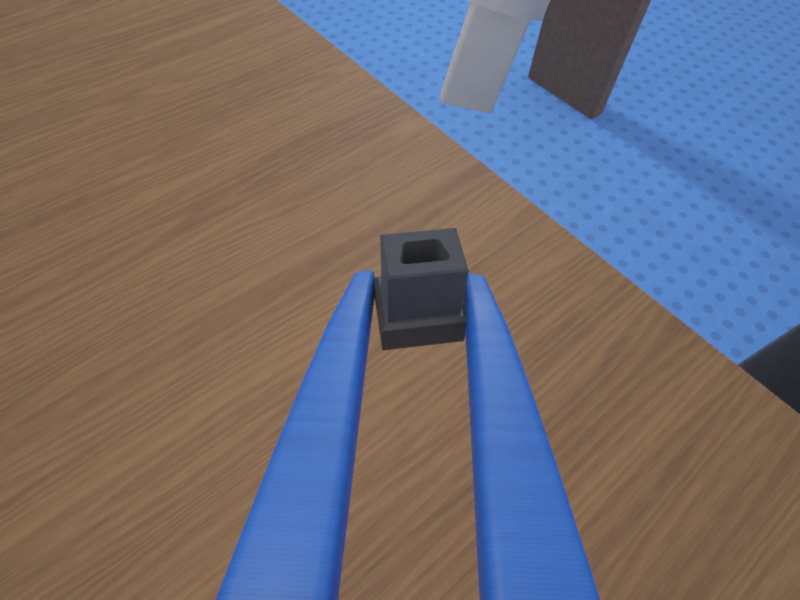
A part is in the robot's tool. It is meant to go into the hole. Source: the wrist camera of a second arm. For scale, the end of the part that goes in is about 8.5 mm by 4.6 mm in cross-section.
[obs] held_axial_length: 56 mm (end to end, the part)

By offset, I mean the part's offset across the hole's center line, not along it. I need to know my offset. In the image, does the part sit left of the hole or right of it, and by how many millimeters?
Right of it, 4 mm

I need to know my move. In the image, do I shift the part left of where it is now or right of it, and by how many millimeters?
Left of it, 4 mm

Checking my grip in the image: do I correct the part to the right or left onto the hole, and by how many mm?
Left, 4 mm

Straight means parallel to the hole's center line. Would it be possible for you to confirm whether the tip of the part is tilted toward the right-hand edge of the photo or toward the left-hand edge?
It is tilted toward the left-hand edge.

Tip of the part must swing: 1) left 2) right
2

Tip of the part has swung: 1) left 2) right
1

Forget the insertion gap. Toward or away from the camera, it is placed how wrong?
Too far away from the camera

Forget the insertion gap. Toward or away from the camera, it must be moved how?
Toward the camera

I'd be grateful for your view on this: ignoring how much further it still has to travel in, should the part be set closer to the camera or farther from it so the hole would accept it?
closer

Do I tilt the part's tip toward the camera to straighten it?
No.
